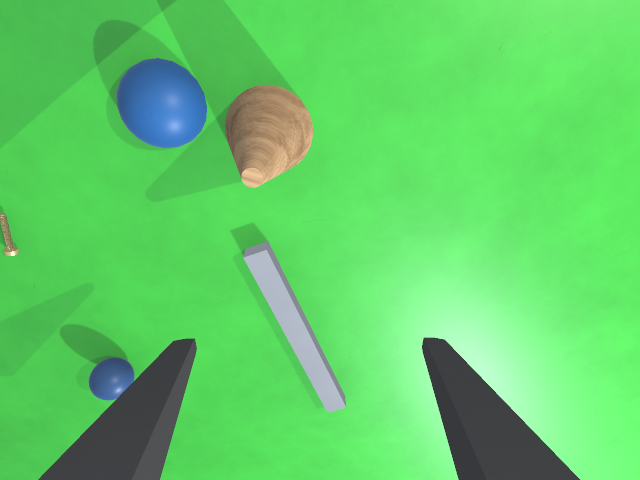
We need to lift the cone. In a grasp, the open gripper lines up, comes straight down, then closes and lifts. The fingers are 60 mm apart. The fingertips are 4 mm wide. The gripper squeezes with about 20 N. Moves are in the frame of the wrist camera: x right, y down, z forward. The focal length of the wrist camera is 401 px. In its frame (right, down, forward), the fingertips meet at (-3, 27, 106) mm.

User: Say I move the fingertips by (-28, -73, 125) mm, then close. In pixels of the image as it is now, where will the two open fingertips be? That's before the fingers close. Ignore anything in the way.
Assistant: (214, 160) and (319, 160)

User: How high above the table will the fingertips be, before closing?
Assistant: 77 mm

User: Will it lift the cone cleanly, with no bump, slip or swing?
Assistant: Yes.

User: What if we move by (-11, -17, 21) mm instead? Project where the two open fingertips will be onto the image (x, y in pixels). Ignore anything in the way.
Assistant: (182, 272) and (371, 272)

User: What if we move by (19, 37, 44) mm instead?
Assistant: (282, 410) and (441, 409)
